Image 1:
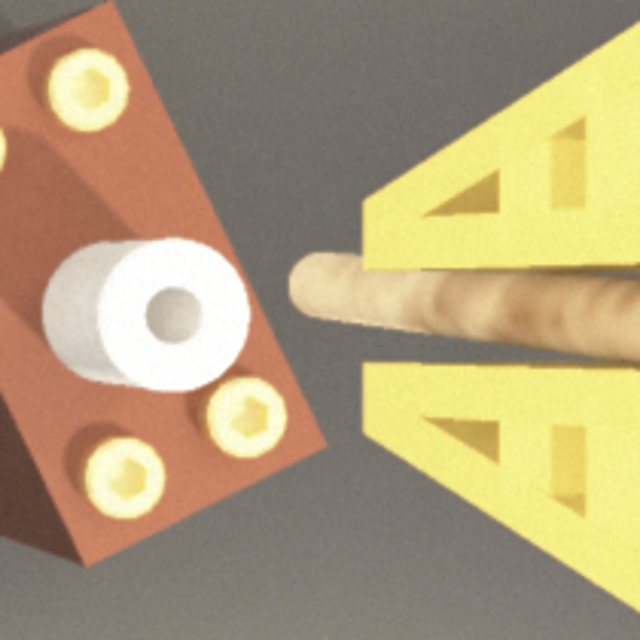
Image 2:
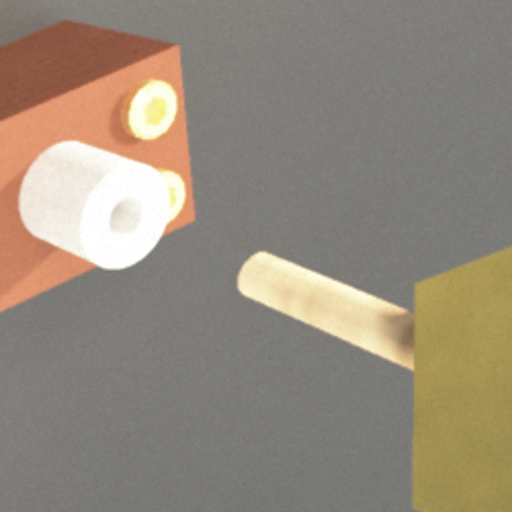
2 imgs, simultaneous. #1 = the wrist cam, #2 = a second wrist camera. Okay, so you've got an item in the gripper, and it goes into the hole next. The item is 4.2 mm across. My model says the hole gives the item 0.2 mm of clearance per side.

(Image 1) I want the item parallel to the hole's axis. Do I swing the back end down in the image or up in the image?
up
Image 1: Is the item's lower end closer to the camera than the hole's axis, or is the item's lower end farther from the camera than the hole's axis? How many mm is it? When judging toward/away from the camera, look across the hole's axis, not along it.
0.0 mm
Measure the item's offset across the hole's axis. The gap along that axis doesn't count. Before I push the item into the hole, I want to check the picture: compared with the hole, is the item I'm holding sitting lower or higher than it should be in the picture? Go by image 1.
higher
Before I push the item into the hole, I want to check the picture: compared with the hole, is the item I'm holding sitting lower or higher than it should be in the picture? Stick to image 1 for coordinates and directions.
higher
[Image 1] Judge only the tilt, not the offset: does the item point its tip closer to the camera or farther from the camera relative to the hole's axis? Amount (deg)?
farther, 1°
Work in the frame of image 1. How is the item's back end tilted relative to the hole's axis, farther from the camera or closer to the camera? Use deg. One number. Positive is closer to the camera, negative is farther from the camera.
+1
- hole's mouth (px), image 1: (175, 315)
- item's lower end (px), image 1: (321, 284)
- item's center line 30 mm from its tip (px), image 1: (613, 318)
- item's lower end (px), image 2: (255, 274)
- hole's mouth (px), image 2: (127, 218)
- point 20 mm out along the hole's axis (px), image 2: (266, 273)
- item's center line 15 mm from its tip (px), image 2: (392, 332)
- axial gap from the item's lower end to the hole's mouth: 21.0 mm
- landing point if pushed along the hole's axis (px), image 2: (110, 215)
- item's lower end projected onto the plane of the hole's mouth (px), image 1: (177, 283)
